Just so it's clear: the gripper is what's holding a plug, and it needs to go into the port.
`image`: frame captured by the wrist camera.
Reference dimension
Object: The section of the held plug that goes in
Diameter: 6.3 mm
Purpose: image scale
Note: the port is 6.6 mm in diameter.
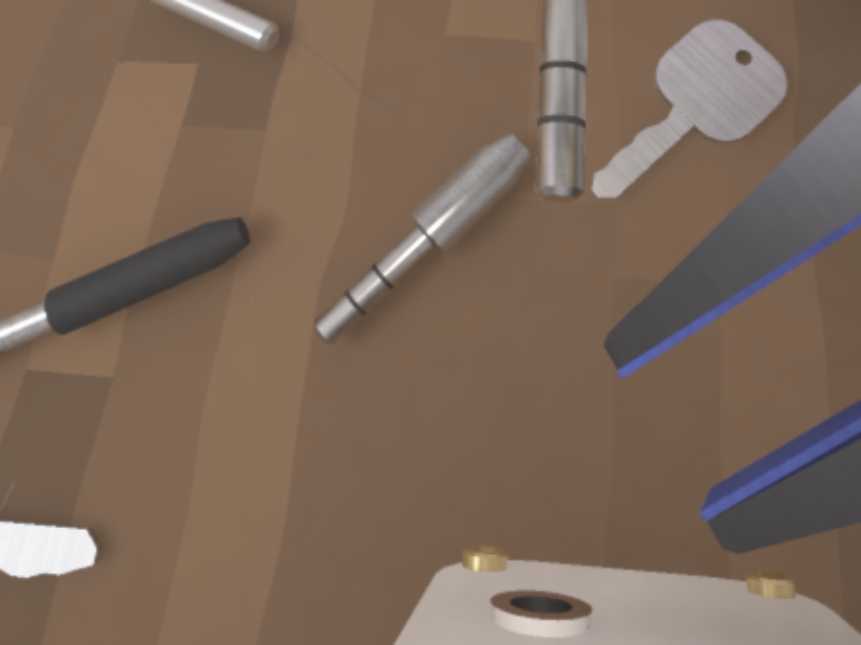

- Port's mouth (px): (541, 604)
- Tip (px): (559, 198)
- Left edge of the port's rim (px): (509, 601)
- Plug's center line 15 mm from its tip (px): (562, 86)
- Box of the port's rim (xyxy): [509, 595, 572, 614]
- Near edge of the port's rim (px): (540, 613)
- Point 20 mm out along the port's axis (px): (547, 386)
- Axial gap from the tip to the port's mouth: 41.3 mm
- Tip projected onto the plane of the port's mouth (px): (548, 607)
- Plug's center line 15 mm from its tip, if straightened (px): (562, 86)
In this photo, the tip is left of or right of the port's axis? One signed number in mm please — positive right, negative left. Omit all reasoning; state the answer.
0.8
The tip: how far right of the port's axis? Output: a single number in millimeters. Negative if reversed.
0.8
